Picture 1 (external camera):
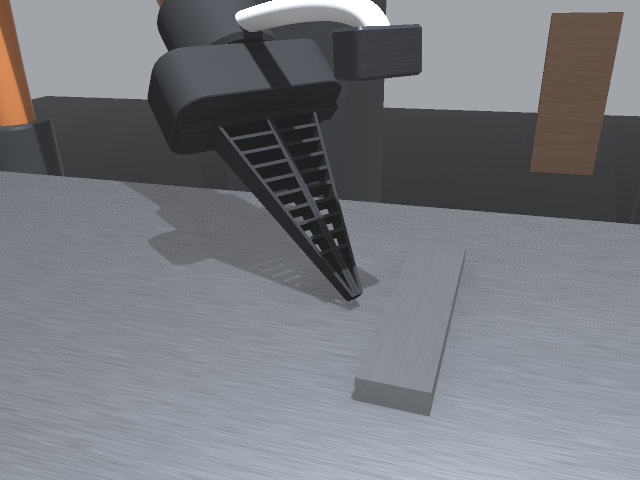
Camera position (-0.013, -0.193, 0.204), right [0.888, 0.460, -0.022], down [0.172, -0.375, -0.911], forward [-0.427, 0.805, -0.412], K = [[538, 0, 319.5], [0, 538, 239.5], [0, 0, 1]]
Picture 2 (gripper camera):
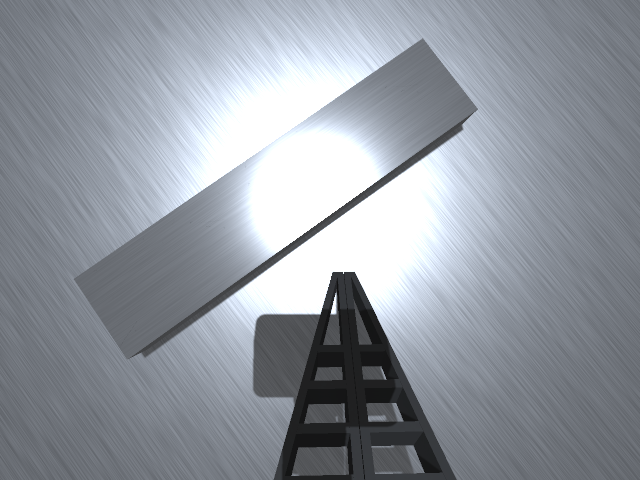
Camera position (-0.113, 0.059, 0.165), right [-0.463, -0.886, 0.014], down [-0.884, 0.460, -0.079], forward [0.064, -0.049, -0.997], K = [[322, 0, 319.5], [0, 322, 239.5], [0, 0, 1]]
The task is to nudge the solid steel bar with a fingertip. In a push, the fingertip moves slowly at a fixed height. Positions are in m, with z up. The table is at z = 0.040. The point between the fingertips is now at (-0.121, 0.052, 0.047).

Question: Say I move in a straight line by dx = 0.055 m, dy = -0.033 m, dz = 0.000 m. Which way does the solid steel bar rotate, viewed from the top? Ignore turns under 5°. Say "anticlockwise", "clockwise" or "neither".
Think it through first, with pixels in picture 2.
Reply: The push goes from (343, 277) to (351, 107).
In picture 2, it goes mostly up.
The center of mass is at (283, 195).
The push's line passes right of the center of mass.
Pushing up, right of the center of mass, turns it counterclockwise.
Answer: anticlockwise

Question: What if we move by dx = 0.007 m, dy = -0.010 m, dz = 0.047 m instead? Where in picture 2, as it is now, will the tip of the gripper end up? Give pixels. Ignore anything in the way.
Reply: (385, 236)

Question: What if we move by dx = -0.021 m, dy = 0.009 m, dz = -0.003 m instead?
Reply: (348, 339)

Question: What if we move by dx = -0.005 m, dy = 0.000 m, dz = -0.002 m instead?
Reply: (348, 289)

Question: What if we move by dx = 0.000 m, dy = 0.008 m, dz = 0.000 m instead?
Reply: (324, 287)
